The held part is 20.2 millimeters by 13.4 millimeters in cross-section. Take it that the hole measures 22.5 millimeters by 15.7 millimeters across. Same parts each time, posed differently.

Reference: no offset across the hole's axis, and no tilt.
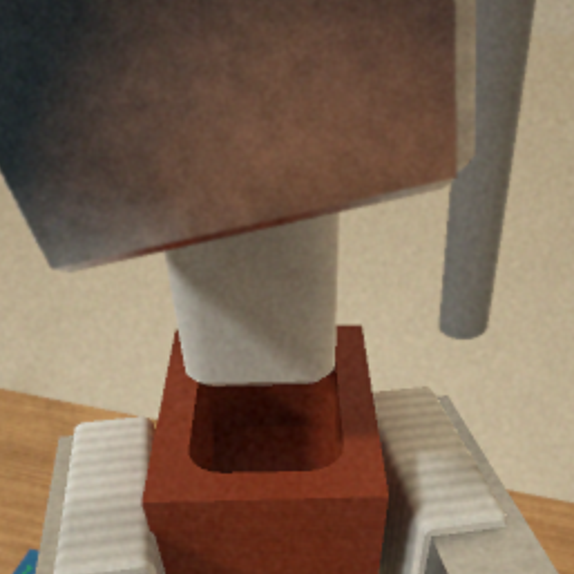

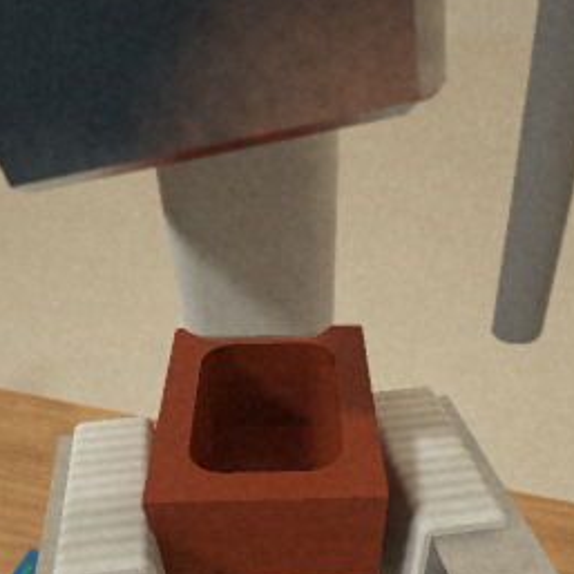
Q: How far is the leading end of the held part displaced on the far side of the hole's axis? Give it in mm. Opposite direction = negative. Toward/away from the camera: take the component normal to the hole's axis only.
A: 2.4
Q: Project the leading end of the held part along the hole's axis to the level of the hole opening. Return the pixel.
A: (267, 387)
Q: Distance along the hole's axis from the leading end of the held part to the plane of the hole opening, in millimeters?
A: 11.6 mm

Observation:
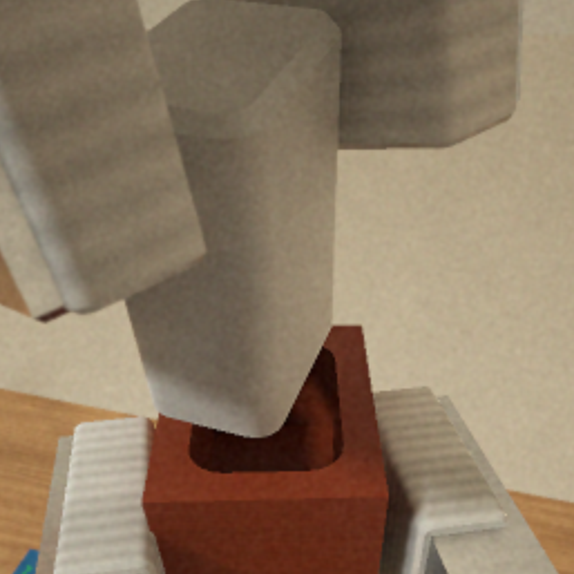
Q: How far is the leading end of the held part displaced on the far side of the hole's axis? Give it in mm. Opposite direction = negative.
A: 0.6
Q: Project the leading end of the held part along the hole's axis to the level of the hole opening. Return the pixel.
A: (250, 398)
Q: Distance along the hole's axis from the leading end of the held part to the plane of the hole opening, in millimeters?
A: 4.0 mm

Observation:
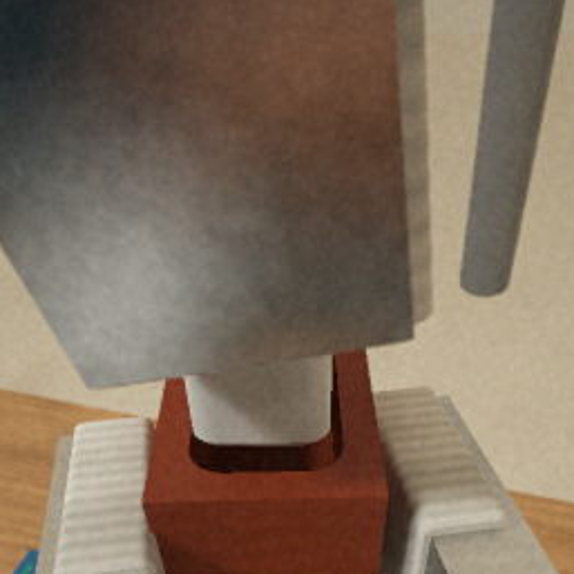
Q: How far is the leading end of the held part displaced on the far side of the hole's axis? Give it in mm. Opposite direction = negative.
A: -0.4
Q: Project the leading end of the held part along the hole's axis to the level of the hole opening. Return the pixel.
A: (267, 403)
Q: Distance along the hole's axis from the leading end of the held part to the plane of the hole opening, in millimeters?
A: 1.0 mm

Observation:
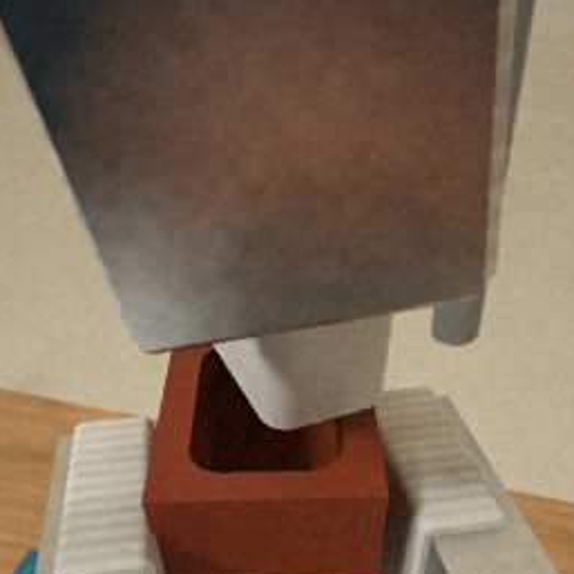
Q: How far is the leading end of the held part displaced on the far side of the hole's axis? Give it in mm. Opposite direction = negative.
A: 3.0
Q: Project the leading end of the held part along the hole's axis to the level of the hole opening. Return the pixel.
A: (292, 383)
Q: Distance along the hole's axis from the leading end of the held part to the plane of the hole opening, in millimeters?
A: 1.6 mm
